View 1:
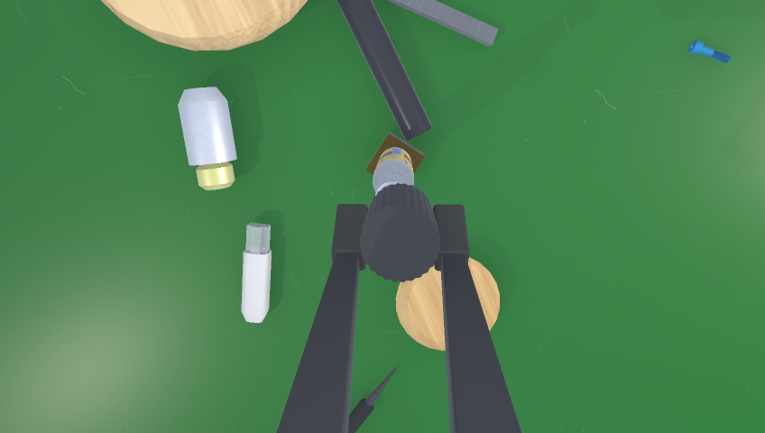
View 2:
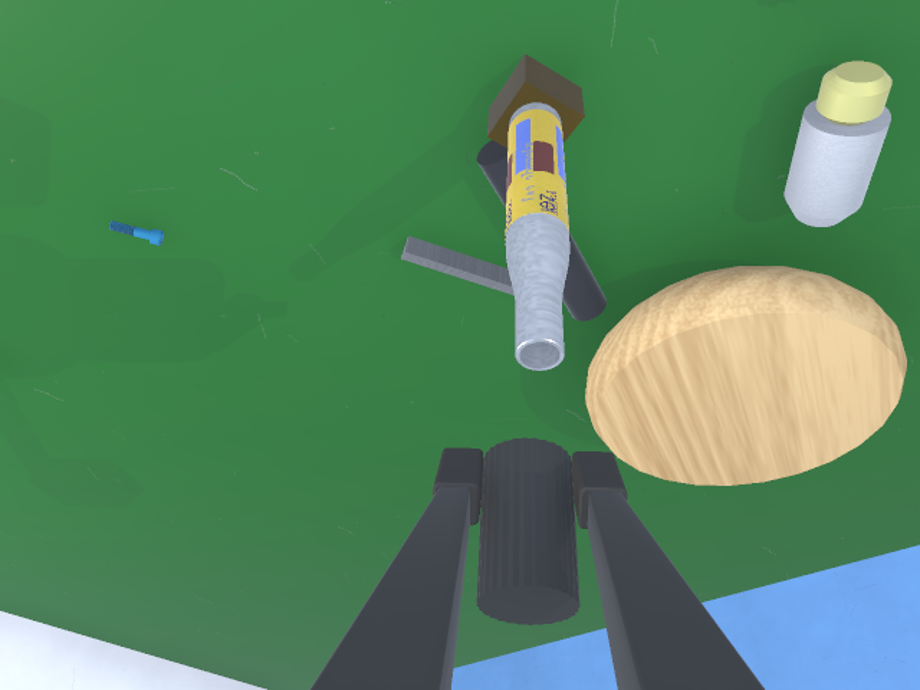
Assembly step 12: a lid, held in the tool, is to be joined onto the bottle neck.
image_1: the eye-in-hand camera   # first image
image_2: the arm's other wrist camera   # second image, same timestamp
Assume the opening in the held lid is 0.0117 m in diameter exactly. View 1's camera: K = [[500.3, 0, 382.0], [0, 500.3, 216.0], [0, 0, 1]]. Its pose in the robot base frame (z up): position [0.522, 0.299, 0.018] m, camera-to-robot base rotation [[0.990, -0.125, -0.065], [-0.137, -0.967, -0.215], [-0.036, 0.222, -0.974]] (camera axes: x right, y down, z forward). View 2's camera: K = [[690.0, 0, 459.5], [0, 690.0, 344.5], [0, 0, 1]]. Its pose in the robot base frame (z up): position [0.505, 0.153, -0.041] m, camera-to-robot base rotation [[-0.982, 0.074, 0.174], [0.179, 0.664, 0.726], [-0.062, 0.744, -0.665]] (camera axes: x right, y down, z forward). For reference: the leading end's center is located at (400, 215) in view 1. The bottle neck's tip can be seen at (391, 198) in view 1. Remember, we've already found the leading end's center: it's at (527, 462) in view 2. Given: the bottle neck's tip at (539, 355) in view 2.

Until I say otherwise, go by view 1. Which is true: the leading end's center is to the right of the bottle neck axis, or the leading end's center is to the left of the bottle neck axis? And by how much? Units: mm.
Right, 2.9 mm
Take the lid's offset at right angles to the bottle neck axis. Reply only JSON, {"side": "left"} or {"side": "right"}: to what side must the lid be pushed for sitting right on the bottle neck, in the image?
{"side": "left"}
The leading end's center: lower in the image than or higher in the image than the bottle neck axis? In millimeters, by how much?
Higher, 0.6 mm
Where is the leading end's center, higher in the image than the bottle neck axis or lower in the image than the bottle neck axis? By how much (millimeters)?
Higher, 0.6 mm
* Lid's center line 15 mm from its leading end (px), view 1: (400, 228)
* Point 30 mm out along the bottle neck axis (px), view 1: (389, 219)
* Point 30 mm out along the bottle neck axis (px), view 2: (542, 471)
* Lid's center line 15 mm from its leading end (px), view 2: (527, 532)
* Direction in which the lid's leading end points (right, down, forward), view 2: [0.06, -0.74, 0.66]
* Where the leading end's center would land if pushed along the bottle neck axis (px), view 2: (526, 357)
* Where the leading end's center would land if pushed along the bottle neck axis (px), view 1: (400, 196)
